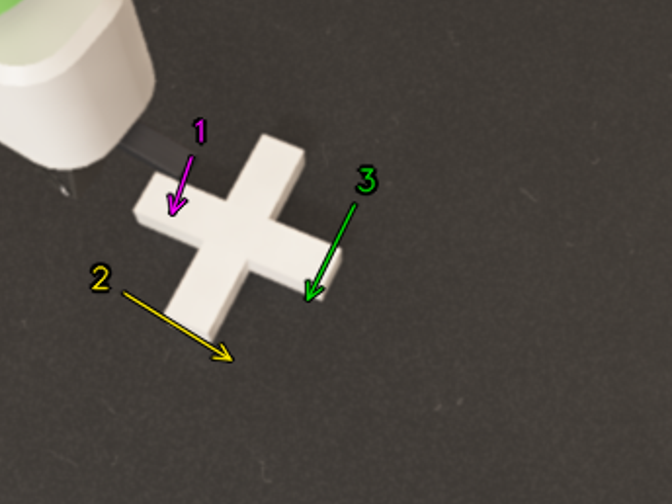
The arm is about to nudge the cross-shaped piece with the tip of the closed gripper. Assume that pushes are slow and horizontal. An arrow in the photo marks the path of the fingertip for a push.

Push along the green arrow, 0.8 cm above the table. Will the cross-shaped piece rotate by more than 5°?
Yes
